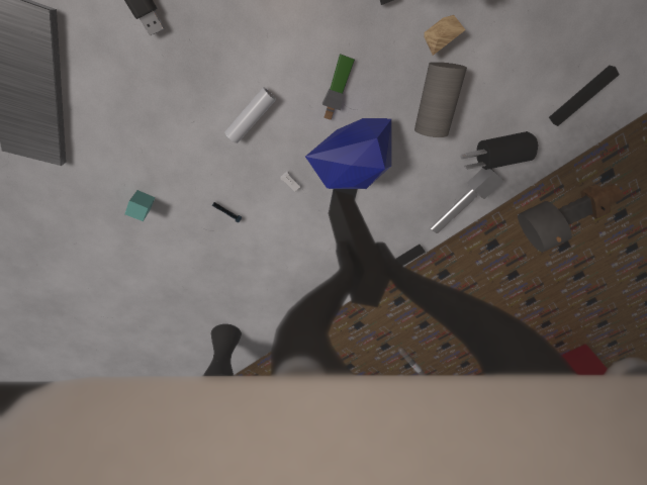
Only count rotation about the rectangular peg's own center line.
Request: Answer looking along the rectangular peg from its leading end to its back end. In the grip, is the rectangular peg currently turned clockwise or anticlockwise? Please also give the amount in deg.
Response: 14 deg anticlockwise
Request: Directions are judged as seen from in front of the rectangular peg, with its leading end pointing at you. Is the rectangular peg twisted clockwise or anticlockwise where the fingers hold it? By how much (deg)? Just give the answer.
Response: 14 deg anticlockwise
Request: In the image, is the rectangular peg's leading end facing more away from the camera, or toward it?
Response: Away
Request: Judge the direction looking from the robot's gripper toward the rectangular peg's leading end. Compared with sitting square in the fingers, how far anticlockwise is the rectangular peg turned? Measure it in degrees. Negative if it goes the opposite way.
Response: -14
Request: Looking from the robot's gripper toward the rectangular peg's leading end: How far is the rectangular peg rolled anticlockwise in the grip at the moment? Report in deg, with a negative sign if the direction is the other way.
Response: -14
